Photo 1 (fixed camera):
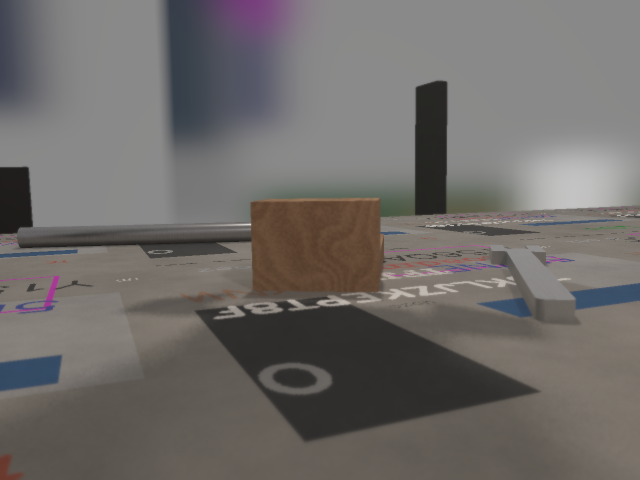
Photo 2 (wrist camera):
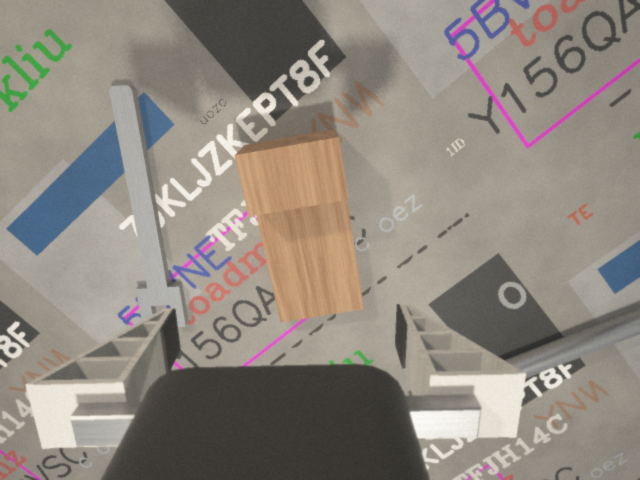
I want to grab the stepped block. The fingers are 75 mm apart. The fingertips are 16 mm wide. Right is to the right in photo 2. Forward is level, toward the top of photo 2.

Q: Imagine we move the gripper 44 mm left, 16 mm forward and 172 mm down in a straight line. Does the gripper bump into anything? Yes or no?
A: Yes
